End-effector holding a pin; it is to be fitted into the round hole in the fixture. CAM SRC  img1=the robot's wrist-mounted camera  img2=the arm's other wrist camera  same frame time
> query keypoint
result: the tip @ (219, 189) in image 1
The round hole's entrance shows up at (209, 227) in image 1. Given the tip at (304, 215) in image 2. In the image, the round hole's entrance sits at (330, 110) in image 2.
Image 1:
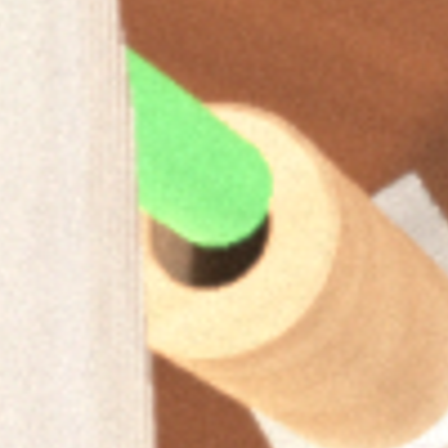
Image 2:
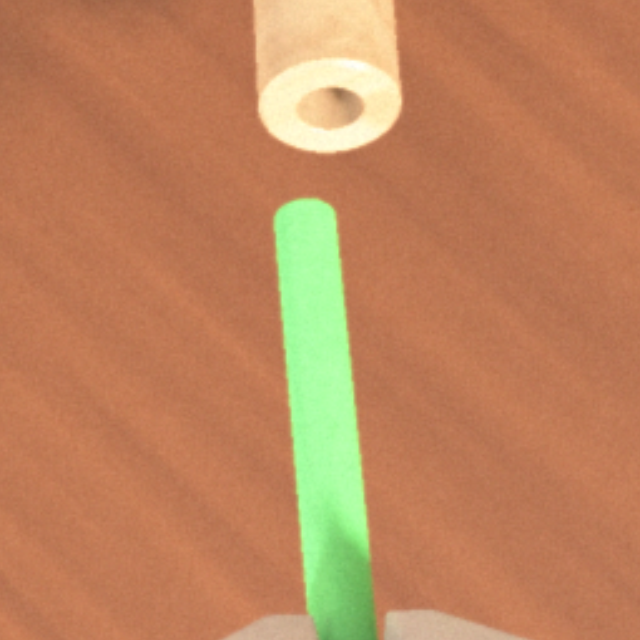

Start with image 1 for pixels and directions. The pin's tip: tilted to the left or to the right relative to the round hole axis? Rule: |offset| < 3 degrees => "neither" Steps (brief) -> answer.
Tip at (219, 189)
10 mm back along its center line: (159, 148)
If it were straight, that would be at (167, 147)
The difference has a component of 8.2 px to the left
At about 26.0 px/mm, that's 8.2 / 26.0 = 0.3 mm
Its tail end leans asin(0.3 / 10) = 2° that way, so its tip points to the right
So: neither
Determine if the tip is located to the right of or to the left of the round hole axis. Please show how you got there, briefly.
Tip at (219, 189), round hole at (209, 227)
Gap along the axis ≈ 10.0 mm
Pushed straight in, it lands at (266, 227)
Its miss has a component of 56.3 px to the right
Scale that way ≈ 23.4 px/mm
Offset = 56.3 / 23.4 = 2.4 mm
So: Right
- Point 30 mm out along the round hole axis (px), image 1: (42, 100)
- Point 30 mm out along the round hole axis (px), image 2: (351, 443)
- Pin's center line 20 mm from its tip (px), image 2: (325, 443)
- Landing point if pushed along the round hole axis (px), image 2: (298, 111)
